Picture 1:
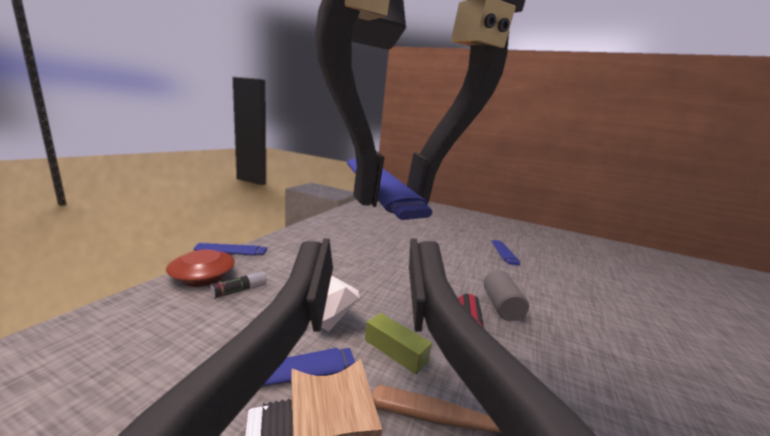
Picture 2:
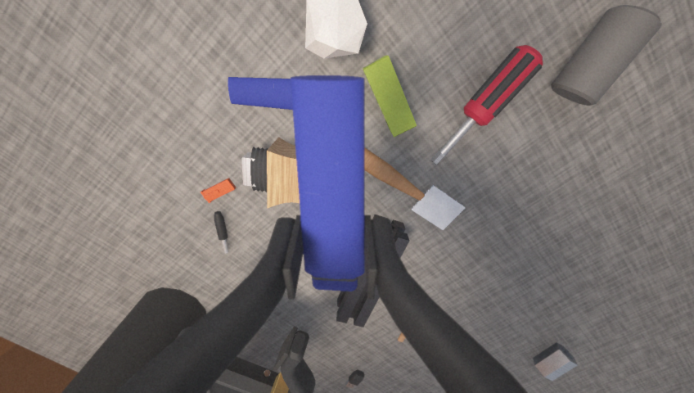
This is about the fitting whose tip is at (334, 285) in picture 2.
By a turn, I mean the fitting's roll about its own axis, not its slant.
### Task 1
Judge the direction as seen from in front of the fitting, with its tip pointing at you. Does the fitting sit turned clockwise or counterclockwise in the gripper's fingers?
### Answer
counterclockwise
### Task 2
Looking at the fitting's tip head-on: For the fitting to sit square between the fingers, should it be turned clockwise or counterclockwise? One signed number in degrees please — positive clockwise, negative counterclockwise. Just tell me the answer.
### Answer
3.5
